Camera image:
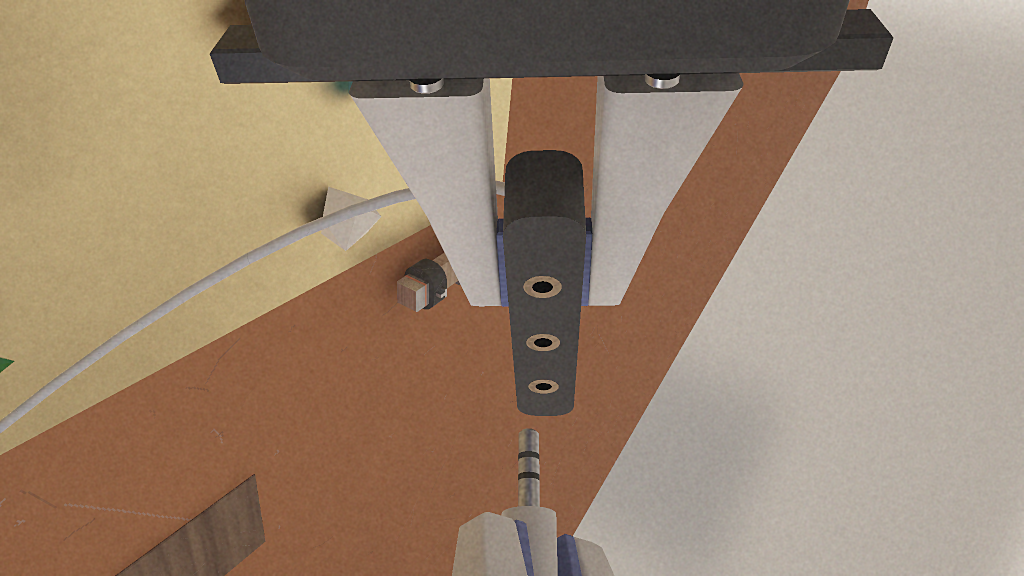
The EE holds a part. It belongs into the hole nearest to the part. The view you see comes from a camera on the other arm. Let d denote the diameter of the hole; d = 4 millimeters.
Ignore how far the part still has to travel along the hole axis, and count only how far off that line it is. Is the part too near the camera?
No

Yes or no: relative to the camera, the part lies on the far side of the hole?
Yes

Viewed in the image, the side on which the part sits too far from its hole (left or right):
Left

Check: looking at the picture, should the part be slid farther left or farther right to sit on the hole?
Farther right

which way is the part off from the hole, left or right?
left
